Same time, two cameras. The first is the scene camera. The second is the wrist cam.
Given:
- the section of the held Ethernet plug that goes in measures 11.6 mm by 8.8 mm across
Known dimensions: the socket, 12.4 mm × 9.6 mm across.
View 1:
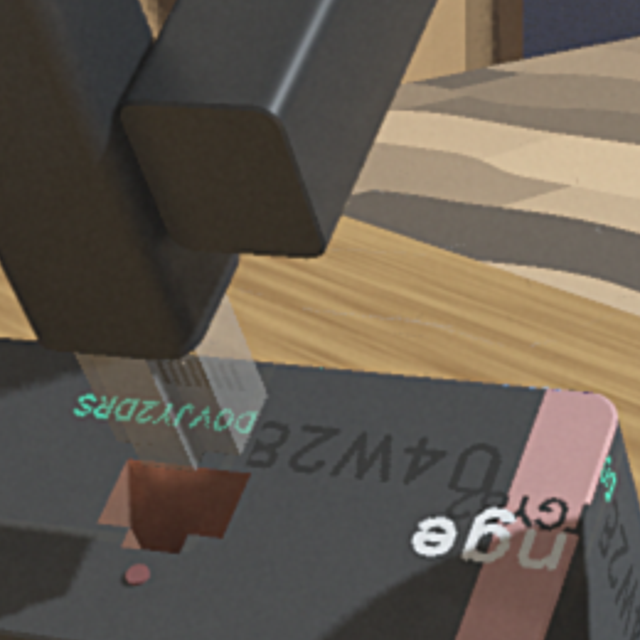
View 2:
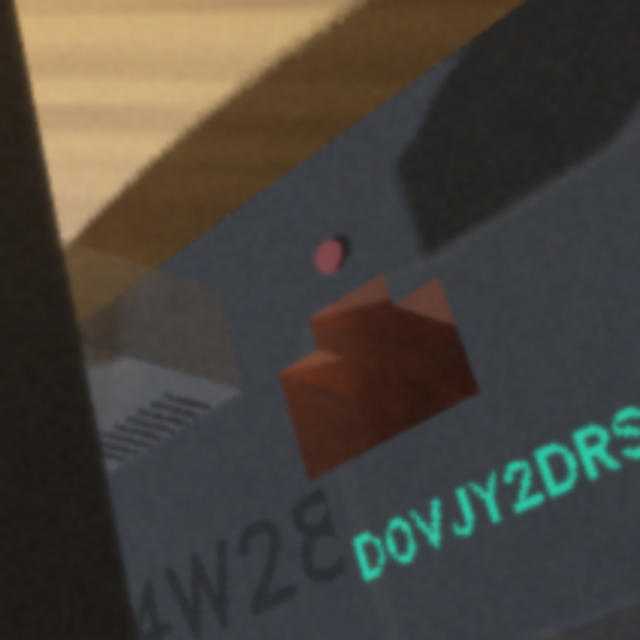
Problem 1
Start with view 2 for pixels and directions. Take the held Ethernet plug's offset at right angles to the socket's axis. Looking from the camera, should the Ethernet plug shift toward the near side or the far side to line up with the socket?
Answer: Near side
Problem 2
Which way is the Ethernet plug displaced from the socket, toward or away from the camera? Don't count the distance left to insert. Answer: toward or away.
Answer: away
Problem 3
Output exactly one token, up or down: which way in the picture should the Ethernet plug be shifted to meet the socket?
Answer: up
